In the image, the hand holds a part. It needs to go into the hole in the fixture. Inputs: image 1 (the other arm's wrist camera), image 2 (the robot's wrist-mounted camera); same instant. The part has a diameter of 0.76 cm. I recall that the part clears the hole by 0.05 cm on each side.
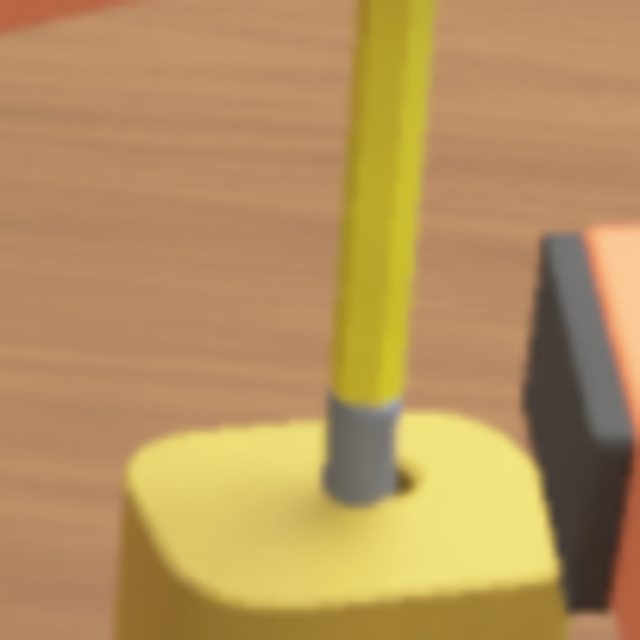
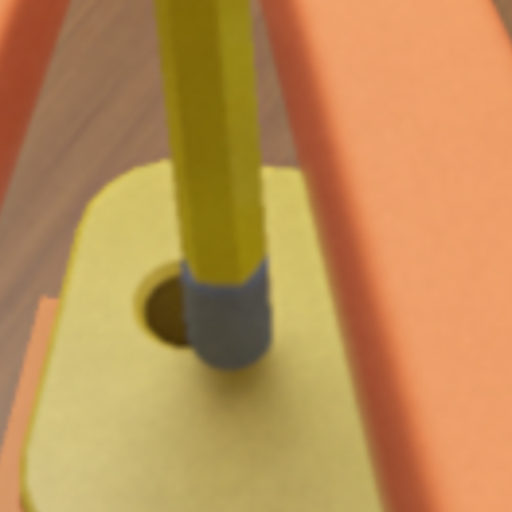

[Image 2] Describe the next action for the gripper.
Tilt the part's rear end 4 deg right, pivoting on its leading end. Move the part 4 mm left and 4 mm away from the camera. Then guide it straight in.
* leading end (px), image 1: (356, 495)
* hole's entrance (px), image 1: (376, 473)
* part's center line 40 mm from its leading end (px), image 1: (385, 130)
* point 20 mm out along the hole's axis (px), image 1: (396, 303)
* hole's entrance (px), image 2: (190, 303)
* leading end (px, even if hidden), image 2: (232, 341)
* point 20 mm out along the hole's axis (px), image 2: (188, 152)
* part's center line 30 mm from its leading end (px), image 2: (211, 107)
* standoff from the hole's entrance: 0 mm
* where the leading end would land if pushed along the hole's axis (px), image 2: (232, 343)
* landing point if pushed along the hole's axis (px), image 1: (356, 498)

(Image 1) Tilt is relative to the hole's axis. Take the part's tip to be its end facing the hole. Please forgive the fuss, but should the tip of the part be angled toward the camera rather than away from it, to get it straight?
No

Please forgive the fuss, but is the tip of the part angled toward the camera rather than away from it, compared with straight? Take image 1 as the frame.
Yes
